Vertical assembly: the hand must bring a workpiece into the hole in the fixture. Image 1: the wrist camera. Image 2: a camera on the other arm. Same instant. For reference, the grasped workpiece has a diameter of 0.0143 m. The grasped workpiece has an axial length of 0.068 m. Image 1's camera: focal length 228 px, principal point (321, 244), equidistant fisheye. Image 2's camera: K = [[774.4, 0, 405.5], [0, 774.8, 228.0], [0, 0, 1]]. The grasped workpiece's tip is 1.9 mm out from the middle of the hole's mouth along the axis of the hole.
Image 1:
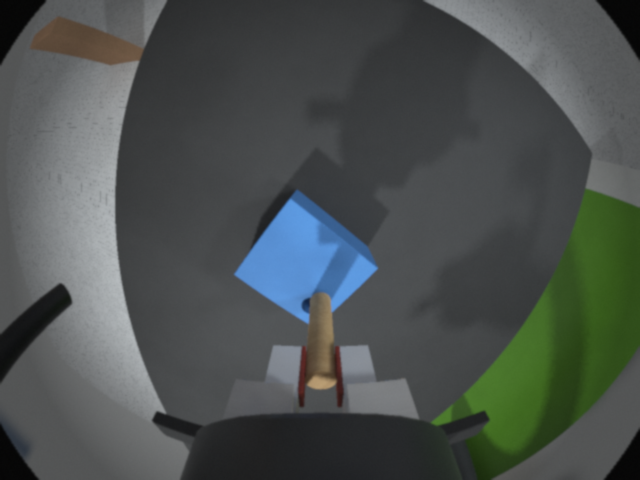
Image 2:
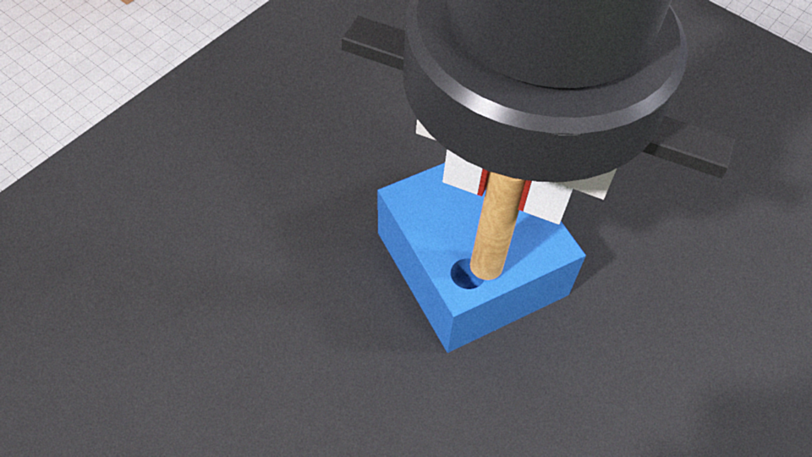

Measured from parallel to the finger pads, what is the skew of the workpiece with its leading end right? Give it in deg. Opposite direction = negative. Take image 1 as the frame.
0

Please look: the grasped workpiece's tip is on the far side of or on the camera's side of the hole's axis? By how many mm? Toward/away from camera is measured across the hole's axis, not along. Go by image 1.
Camera's side, 6.1 mm

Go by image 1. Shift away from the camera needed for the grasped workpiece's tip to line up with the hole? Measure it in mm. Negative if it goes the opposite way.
+6.1

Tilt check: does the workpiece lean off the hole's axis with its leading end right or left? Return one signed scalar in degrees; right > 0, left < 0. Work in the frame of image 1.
0

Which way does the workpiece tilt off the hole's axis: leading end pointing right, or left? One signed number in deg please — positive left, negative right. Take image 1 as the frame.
0

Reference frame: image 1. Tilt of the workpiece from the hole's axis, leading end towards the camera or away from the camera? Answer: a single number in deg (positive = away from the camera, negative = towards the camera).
+3

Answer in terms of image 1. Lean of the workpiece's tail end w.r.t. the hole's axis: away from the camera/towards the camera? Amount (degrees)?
Towards, 3 deg

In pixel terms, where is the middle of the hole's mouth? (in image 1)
(311, 306)

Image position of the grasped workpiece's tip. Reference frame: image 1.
(320, 301)

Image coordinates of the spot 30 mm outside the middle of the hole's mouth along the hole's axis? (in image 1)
(310, 335)

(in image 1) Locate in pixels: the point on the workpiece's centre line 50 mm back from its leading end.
(320, 352)

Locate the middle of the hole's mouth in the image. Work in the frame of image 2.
(467, 273)

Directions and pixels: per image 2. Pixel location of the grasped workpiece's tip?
(486, 265)

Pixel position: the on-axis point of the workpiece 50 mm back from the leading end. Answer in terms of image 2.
(503, 196)

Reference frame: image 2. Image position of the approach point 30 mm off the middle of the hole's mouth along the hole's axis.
(474, 237)

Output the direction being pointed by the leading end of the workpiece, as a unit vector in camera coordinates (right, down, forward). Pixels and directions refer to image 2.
[-0.05, 0.57, 0.82]

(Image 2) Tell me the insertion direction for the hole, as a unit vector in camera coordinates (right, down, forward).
[-0.02, 0.53, 0.85]

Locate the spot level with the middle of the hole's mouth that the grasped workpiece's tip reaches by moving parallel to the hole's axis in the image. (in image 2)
(485, 268)

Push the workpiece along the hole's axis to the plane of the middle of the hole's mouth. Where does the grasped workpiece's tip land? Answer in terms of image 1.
(320, 299)

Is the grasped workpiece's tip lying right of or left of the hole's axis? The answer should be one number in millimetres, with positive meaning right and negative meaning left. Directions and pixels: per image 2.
+7.1
